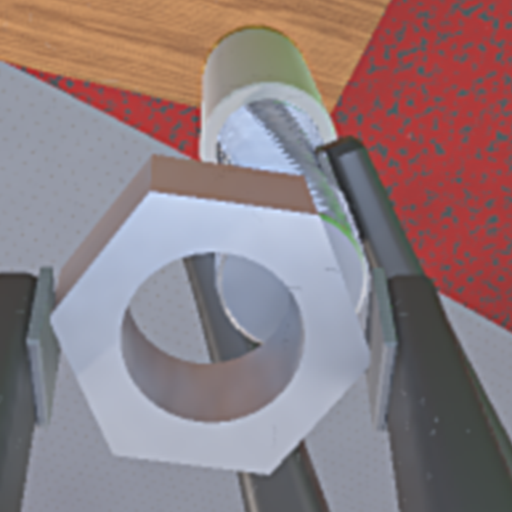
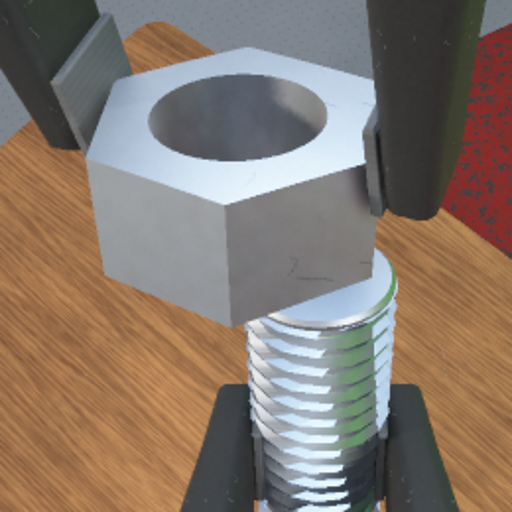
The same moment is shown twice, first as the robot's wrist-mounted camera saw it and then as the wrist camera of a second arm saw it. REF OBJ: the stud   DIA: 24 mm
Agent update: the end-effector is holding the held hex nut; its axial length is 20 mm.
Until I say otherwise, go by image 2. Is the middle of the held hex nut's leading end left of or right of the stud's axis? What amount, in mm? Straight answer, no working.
left, 11 mm

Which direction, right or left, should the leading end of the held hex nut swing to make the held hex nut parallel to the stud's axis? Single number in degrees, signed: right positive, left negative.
+1

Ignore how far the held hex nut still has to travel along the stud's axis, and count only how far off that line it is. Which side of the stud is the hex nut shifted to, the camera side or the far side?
The far side, 6 mm.

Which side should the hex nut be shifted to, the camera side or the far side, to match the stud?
The camera side, 6 mm.
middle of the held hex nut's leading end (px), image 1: [208, 287]
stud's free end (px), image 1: [292, 282]
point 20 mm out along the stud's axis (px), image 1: [301, 330]
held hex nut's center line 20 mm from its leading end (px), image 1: [212, 338]
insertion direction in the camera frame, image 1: [0.04, -0.38, 0.92]
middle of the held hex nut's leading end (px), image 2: [241, 230]
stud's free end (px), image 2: [319, 273]
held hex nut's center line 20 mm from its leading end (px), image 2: [237, 116]
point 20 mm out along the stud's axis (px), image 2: [319, 159]
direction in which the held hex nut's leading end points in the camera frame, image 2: [-0.03, 0.65, 0.76]
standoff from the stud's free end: 4 mm
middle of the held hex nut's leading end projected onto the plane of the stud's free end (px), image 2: [243, 253]
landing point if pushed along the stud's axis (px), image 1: [208, 277]

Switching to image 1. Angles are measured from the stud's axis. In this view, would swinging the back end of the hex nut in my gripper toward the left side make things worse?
No

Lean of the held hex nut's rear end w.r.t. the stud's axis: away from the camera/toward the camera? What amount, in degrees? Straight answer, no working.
away, 1°

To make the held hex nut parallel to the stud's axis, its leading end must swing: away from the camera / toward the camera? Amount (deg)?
away, 1°
